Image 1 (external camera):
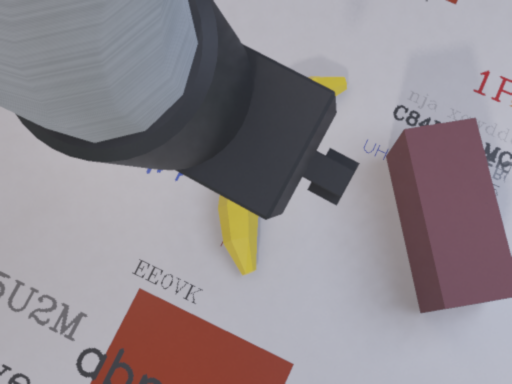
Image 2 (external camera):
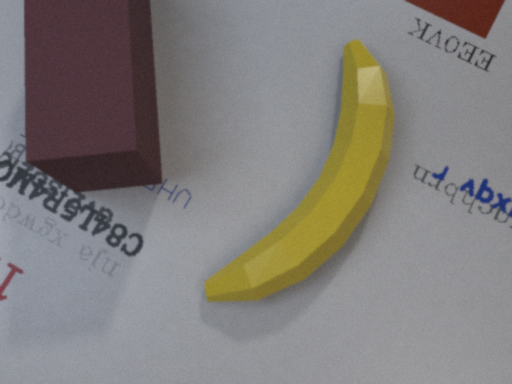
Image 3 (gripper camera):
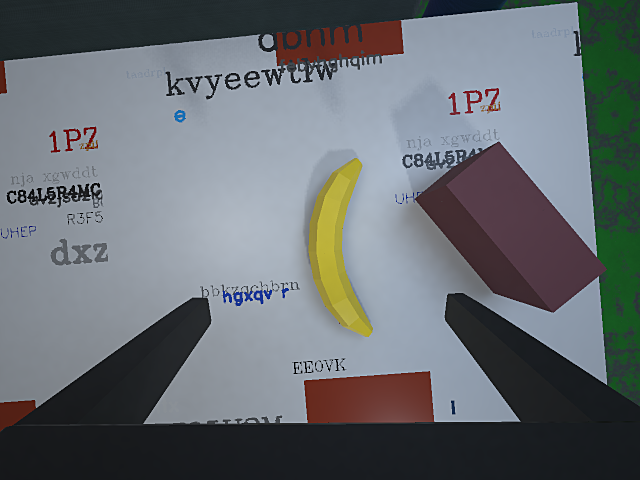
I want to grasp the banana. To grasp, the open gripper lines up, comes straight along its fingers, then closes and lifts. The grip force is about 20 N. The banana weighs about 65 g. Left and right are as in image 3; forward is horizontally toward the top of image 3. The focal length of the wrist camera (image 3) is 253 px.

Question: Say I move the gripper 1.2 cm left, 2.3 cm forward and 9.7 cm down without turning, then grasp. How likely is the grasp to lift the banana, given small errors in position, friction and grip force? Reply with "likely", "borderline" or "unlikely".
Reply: borderline

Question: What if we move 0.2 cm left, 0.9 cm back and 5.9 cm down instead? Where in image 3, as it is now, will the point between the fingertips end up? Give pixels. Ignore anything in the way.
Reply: (323, 296)

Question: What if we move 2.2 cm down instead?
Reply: (326, 296)

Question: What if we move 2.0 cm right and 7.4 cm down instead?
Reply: (353, 280)

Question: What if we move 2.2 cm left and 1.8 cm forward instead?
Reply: (278, 267)

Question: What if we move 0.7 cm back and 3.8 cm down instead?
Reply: (326, 301)

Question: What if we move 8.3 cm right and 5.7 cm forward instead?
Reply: (513, 181)

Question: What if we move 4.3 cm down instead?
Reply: (326, 288)
